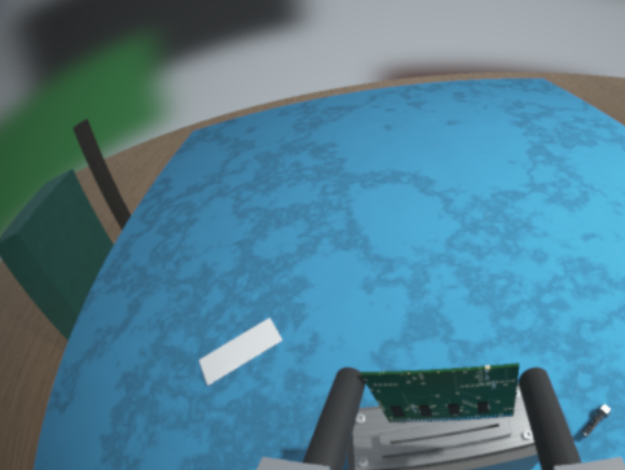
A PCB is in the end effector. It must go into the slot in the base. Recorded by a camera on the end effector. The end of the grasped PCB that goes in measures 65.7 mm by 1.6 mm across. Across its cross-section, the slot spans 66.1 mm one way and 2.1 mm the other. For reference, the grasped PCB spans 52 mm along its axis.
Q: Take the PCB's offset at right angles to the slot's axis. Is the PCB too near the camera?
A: Yes
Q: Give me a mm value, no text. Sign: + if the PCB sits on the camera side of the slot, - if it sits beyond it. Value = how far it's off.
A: 1.6
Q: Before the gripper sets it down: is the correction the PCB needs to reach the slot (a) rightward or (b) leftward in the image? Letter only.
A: b
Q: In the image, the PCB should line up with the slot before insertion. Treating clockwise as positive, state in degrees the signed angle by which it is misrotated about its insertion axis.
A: +10°
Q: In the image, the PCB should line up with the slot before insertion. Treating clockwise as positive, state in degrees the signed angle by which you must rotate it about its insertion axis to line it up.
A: -10°
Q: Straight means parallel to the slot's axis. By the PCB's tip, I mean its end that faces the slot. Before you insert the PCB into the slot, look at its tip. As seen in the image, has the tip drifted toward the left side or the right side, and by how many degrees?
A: The right side, 6 degrees
